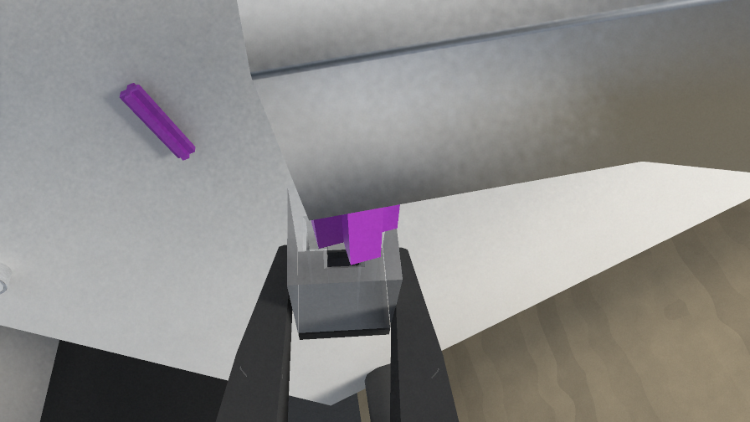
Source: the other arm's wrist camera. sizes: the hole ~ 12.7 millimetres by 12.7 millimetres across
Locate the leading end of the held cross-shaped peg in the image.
[354, 227]

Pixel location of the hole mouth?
[342, 231]

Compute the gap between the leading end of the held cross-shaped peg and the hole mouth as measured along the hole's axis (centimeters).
1.66 cm

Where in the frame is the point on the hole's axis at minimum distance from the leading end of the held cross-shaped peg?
[342, 177]

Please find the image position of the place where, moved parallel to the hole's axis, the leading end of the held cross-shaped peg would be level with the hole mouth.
[352, 276]

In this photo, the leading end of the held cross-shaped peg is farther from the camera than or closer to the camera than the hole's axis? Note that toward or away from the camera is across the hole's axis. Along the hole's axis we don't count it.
Closer

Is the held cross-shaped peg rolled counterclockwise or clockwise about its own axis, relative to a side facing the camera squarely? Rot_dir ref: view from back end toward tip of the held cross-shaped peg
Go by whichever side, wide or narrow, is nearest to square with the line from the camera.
Counterclockwise

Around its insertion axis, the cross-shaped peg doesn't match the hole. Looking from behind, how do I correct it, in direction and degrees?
Clockwise by 12°

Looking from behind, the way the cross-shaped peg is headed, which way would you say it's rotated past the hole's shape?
Counterclockwise.
